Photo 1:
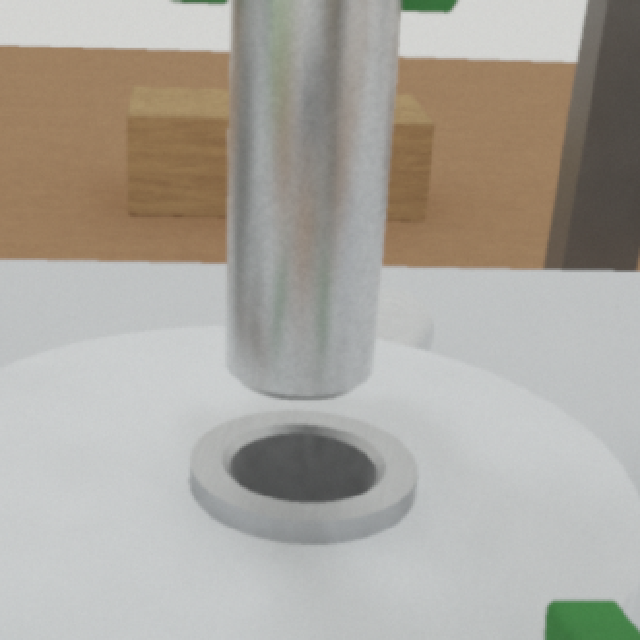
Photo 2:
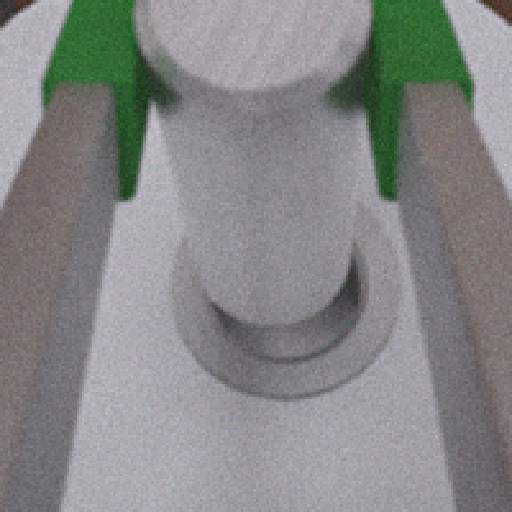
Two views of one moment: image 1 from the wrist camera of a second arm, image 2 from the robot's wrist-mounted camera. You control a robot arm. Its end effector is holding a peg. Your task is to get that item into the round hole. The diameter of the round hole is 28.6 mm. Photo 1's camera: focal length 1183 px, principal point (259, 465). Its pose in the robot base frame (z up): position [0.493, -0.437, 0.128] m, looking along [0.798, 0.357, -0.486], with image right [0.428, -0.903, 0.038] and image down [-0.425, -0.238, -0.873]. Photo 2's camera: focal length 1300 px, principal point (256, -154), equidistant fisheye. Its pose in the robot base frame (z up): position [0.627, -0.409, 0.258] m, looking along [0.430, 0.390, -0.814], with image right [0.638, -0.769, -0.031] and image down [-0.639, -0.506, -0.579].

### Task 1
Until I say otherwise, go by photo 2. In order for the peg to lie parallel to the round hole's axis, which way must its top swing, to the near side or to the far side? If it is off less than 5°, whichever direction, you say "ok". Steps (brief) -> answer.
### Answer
If it were straight, the peg would be seen about 17° from end-on
It's seen about 19° from end-on
Its top leans 19 - 17 = 2° to the far side, so its tip points to the near side
Answer: ok
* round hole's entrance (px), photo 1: (303, 461)
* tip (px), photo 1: (298, 374)
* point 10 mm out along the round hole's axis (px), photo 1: (306, 414)
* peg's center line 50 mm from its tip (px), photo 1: (311, 95)
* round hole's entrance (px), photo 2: (285, 283)
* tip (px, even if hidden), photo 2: (272, 254)
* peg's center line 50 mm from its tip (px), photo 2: (263, 142)
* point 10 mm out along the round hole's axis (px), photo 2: (284, 268)
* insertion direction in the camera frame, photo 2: [0.03, 0.58, 0.81]
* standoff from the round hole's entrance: 18.6 mm
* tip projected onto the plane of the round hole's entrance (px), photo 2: (274, 283)
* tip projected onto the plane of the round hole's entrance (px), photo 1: (293, 462)
